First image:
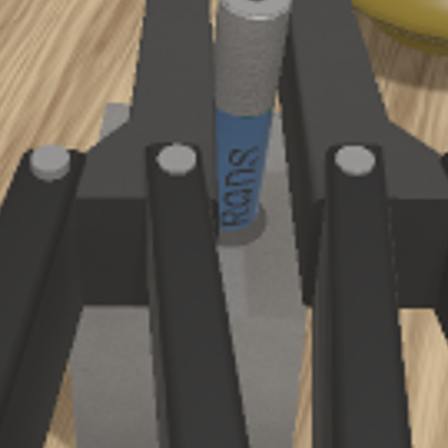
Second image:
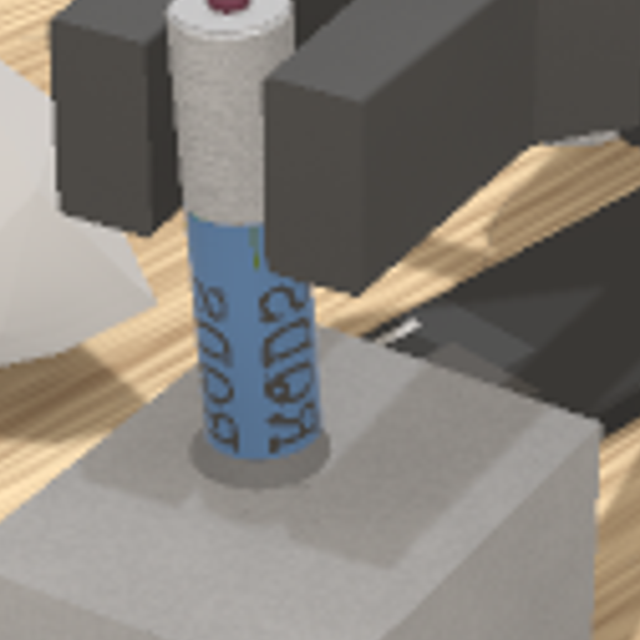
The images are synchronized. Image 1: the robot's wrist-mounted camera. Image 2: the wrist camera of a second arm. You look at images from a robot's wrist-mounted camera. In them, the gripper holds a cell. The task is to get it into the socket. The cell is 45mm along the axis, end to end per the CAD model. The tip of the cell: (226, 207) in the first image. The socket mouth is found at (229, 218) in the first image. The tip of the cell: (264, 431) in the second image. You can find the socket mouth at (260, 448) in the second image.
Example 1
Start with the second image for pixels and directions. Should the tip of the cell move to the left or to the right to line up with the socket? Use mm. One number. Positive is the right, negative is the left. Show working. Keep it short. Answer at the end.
Tip at (264, 431), socket at (260, 448)
Gap along the axis ≈ 2.3 mm
Pushed straight in, it lands at (264, 451)
Its miss has a component of 4.0 px to the right
Scale that way ≈ 11.23 px/mm
Offset = 4.0 / 11.23 = 0.4 mm
Final answer: -0.4
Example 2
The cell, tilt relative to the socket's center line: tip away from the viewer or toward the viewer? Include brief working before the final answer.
Tip at (264, 431)
30 mm back along its center line: (241, 147)
If it were straight, that would be at (259, 154)
The difference has a component of 7.1 px away from the viewer
At about 5.96 px/mm, that's 7.1 / 5.96 = 1.2 mm
Its tail end leans asin(1.2 / 30) = 2° that way, so its tip points toward the viewer
Final answer: Toward
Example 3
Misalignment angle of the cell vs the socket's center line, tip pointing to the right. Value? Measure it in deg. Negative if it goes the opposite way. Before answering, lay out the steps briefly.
Tip at (264, 431)
30 mm back along its center line: (241, 147)
If it were straight, that would be at (259, 154)
The difference has a component of 18.0 px to the left
At about 11.85 px/mm, that's 18.0 / 11.85 = 1.5 mm
Its tail end leans asin(1.5 / 30) = 3° that way, so its tip points to the right
Final answer: 3
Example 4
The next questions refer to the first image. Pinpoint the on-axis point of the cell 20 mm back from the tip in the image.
(238, 118)
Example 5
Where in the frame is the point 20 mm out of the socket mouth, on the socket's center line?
(233, 129)
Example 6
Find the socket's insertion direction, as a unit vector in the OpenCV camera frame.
[0.00, 0.81, 0.58]
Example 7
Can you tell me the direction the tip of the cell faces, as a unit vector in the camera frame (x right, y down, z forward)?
[-0.06, 0.80, 0.59]
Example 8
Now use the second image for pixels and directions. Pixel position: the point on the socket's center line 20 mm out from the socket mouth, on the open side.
(257, 268)
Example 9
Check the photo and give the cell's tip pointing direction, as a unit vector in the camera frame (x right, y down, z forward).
[-0.06, 0.86, 0.50]
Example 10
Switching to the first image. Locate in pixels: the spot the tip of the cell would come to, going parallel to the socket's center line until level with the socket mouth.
(226, 217)
